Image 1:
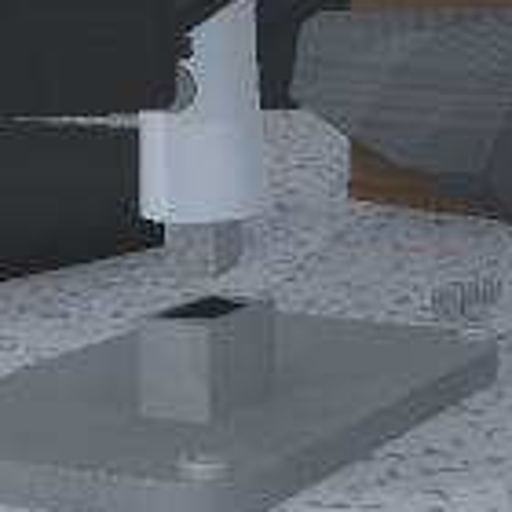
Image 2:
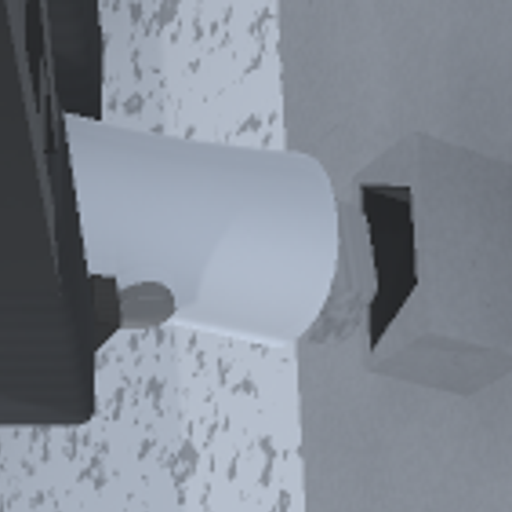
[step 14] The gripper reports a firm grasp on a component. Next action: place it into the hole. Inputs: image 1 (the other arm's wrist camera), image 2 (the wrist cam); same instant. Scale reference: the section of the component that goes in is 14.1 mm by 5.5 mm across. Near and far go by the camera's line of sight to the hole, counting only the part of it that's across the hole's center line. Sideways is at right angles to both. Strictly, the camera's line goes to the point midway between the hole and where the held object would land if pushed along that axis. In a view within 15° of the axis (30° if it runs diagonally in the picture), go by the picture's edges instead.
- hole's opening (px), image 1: (208, 308)
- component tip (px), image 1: (211, 271)
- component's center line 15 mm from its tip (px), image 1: (202, 153)
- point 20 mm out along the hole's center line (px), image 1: (208, 153)
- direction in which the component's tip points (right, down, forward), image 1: [0.05, 0.94, 0.33]
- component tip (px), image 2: (358, 264)
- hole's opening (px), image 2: (389, 251)
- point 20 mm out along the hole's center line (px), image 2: (212, 198)
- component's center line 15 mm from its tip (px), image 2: (219, 239)
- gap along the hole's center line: 5.7 mm
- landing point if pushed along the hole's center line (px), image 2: (406, 278)
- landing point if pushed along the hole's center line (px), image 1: (211, 315)
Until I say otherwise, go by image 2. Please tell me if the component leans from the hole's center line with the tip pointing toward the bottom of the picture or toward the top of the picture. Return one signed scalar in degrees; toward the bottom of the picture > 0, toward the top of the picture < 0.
-4.9
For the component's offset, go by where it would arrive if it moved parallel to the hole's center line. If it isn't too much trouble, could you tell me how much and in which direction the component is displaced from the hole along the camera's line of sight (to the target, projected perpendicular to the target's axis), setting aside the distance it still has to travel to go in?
4.0 mm toward the camera
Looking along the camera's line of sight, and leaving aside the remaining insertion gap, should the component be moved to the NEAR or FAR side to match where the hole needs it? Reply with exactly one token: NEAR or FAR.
FAR
